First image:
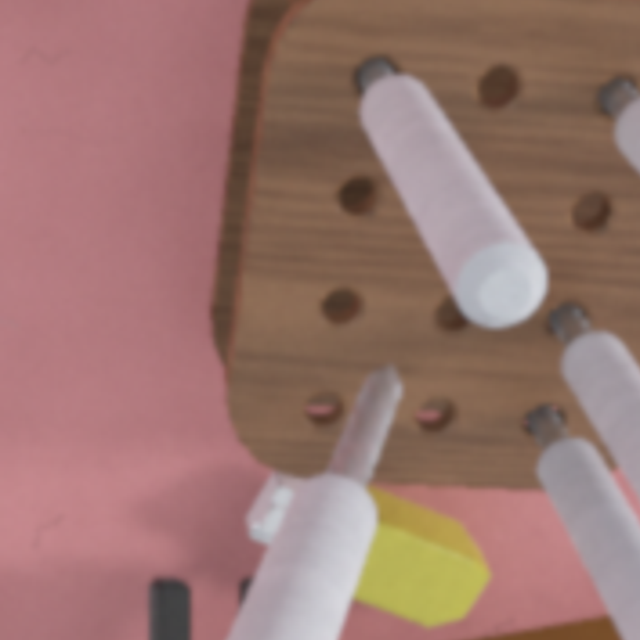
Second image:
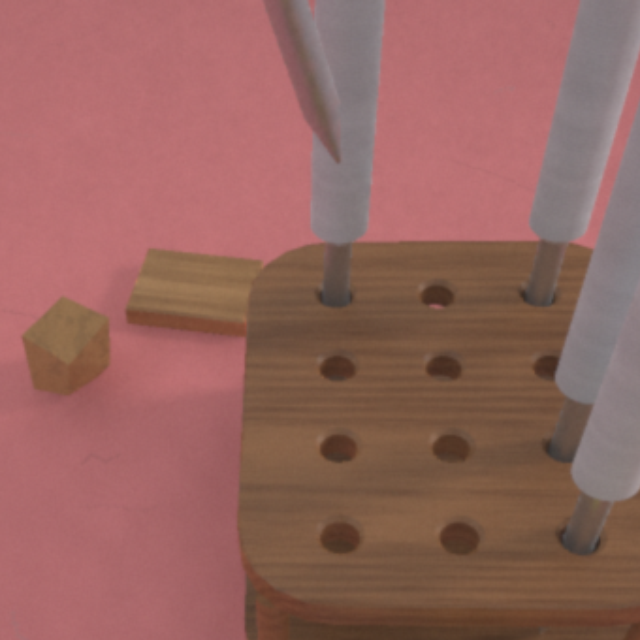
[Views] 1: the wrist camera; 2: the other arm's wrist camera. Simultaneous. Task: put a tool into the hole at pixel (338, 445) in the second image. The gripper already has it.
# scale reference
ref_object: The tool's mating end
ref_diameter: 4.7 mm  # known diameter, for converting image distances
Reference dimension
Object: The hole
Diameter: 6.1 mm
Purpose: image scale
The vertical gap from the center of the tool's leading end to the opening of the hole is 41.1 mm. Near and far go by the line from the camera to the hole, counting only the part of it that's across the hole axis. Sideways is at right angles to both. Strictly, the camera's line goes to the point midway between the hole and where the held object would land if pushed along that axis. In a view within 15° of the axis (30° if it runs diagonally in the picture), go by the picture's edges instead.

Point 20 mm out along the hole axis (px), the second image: [344, 346]
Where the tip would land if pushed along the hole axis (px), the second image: [328, 397]
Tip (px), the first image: [391, 366]
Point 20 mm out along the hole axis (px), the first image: [363, 366]
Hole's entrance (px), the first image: [341, 308]
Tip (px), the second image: [338, 161]
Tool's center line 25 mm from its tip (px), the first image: [357, 450]
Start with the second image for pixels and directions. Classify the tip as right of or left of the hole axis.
Left
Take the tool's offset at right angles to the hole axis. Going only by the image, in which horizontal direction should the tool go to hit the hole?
Rightward
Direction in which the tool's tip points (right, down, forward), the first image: [0.25, -0.44, 0.86]
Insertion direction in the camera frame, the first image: [-0.09, -0.49, 0.87]
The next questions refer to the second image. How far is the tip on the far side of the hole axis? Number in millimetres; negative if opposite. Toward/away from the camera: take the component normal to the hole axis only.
+10.4
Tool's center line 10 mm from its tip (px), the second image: [314, 87]
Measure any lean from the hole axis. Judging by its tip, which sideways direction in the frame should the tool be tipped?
Left
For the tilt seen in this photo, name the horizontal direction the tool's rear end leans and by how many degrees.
Left, 20°
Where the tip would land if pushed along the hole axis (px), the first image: [341, 244]
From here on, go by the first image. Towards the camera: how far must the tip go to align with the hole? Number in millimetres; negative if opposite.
-10.0
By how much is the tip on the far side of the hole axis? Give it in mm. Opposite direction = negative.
-10.0
